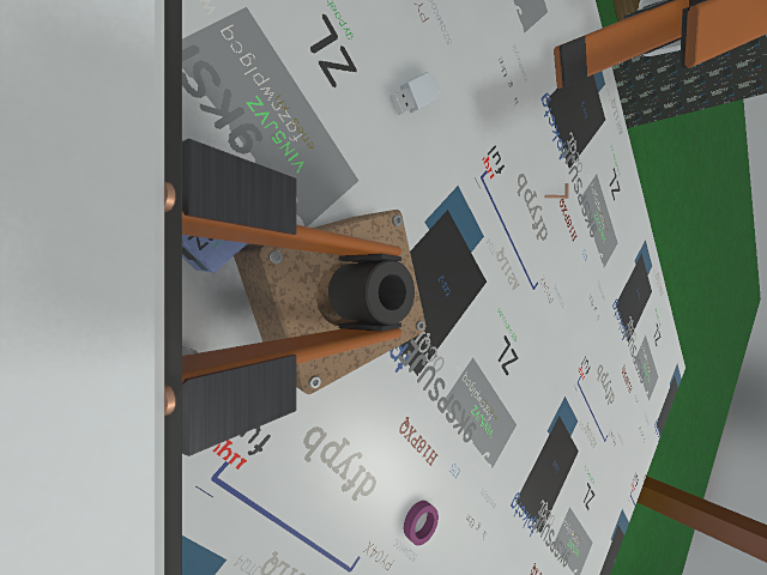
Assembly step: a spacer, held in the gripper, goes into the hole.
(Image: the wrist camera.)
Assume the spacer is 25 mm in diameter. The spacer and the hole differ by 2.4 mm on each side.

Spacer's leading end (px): [352, 291]
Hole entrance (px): [345, 295]
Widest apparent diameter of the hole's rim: 63 px
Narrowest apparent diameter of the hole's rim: 55 px
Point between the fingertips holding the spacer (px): [380, 291]
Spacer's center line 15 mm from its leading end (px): [373, 291]
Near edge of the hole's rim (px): [316, 290]
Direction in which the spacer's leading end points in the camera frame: [-0.63, 0.00, 0.78]
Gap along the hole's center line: 10.3 mm
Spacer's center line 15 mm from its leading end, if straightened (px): [372, 294]
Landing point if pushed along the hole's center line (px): [341, 289]
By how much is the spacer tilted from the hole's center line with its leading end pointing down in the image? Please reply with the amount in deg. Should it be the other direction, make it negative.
+4
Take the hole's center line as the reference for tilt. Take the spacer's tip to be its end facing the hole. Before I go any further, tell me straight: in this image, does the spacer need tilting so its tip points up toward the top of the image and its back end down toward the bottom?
Yes
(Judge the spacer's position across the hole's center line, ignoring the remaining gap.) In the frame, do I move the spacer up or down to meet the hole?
down
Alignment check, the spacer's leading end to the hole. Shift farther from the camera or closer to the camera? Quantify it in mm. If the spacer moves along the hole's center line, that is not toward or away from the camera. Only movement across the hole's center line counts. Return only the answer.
2.7 mm farther
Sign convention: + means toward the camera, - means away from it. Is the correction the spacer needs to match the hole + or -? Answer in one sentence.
The correction is -.
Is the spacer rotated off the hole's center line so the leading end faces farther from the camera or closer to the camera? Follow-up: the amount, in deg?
2° closer
